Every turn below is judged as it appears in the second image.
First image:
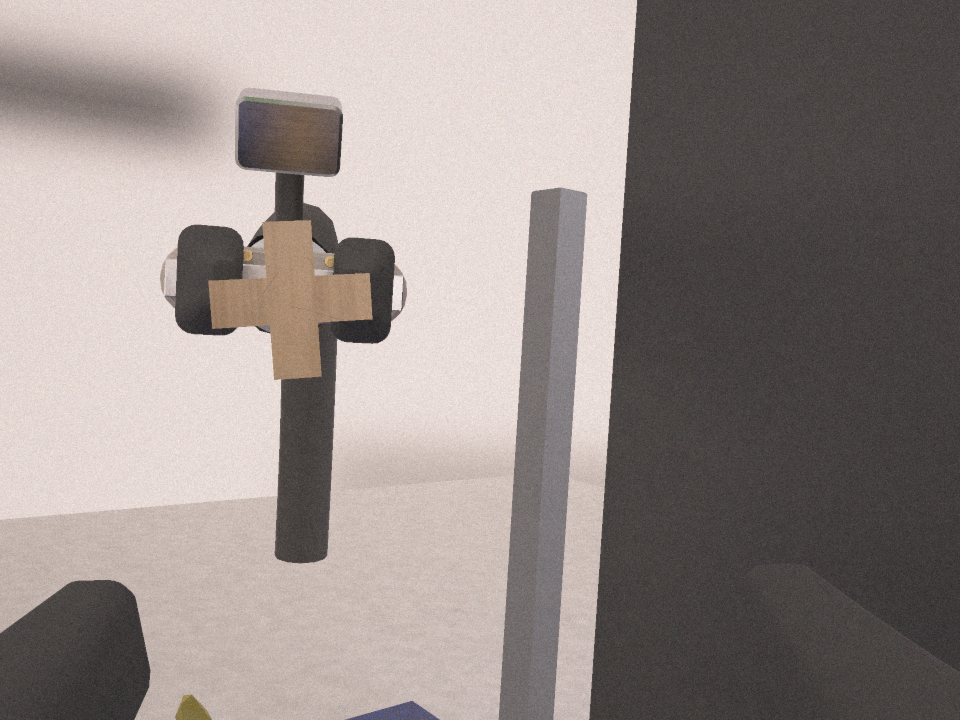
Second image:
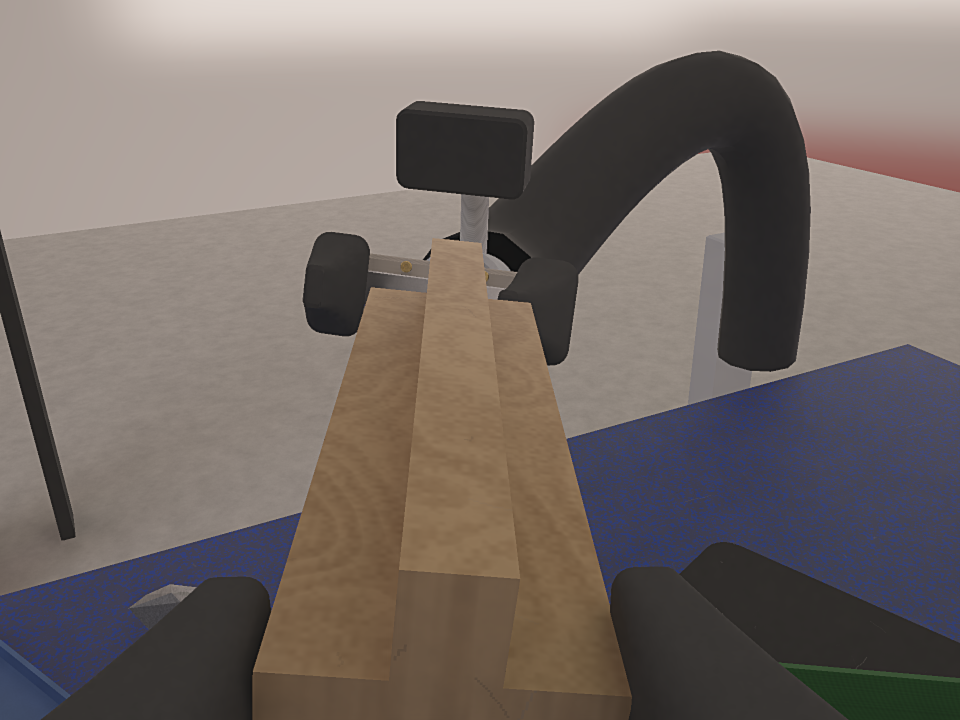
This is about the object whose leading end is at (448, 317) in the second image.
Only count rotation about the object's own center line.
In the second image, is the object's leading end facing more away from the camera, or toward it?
away

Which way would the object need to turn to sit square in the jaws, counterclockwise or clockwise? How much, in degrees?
counterclockwise, 7°
